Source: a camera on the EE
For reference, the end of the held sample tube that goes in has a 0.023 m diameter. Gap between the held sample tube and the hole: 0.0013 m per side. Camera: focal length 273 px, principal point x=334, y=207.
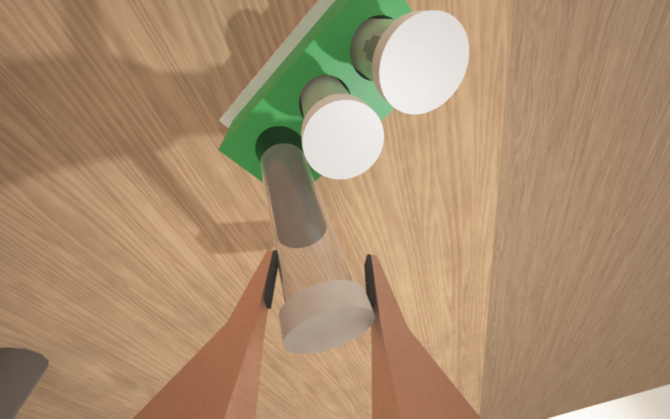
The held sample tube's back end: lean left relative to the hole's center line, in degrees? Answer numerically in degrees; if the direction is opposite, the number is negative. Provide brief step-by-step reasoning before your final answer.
Tip at x=283, y=162
50 mm back along its center line: x=302, y=233
If it were straight, that would be at x=282, y=221
The difference has a component of 21.2 px right
At about 2.66 px/mm, that's 21.2 / 2.66 = 8.0 mm
Its back end leans asin(8.0 / 50) = 9° that way, so its tip points left
Answer: -9
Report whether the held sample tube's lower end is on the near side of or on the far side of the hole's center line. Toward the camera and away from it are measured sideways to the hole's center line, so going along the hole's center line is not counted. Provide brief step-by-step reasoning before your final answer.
Tip at x=283, y=162, hole at x=280, y=150
Gap along the axis ≈ 4.1 mm
Pushed straight in, it lands at x=283, y=158
Its miss has a component of 8.4 px to the far side
Scale that way ≈ 1.78 px/mm
Offset = 8.4 / 1.78 = 4.7 mm
Answer: far side
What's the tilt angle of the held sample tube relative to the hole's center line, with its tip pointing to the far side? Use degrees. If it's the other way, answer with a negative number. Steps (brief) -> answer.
Tip at x=283, y=162
50 mm back along its center line: x=302, y=233
If it were straight, that would be at x=282, y=221
The difference has a component of 13.5 px to the far side
At about 2.07 px/mm, that's 13.5 / 2.07 = 6.5 mm
Its back end leans asin(6.5 / 50) = 7° that way, so its tip points to the near side
Answer: -7
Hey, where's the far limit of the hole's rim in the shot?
x=280, y=172
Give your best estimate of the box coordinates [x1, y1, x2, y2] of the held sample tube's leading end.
[262, 144, 302, 178]
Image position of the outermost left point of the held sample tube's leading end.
x=262, y=163
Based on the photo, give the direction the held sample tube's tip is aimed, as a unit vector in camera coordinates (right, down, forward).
[-0.29, -0.67, 0.69]
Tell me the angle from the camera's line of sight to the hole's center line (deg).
23
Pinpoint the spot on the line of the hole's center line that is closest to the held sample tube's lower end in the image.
x=280, y=153
